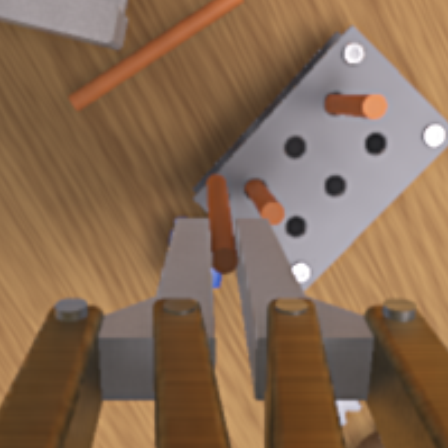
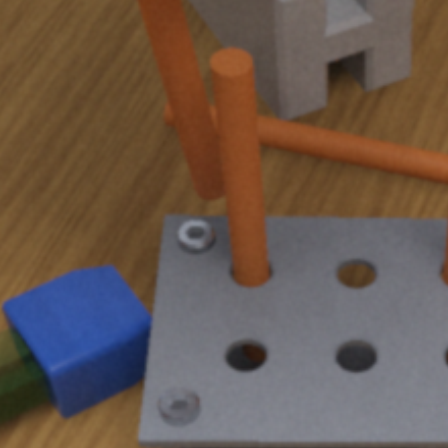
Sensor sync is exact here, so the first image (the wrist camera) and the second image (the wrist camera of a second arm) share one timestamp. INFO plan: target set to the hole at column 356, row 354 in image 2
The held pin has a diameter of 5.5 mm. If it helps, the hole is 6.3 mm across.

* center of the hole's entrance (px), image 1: [335, 185]
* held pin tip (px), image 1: [216, 183]
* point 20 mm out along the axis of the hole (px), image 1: [351, 196]
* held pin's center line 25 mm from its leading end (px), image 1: [219, 208]
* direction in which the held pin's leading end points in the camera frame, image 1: [0.00, -0.35, 0.94]
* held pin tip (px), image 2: [212, 186]
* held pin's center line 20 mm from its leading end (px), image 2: [186, 93]
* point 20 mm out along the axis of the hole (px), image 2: [356, 265]
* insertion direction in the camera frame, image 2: [-0.05, 0.56, 0.83]
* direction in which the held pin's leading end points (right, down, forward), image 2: [0.05, 0.50, 0.87]
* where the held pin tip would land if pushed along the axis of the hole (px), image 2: [216, 220]
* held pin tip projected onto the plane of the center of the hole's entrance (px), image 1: [215, 180]
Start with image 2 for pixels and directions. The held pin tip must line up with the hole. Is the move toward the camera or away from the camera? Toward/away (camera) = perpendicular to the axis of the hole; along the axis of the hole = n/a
toward
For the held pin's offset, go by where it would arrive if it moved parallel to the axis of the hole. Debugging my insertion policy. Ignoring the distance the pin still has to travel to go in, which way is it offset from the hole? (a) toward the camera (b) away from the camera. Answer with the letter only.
b
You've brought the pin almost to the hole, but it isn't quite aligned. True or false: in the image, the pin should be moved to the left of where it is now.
False
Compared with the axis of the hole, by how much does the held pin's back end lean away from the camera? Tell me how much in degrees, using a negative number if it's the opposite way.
-4
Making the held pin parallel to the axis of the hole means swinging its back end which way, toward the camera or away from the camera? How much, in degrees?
4 degrees away
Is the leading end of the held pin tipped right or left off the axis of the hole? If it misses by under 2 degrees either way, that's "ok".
right
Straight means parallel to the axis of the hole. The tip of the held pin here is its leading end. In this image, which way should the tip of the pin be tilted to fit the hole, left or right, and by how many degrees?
Left, 6 degrees
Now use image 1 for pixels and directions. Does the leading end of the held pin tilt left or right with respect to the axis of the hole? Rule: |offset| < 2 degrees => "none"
none
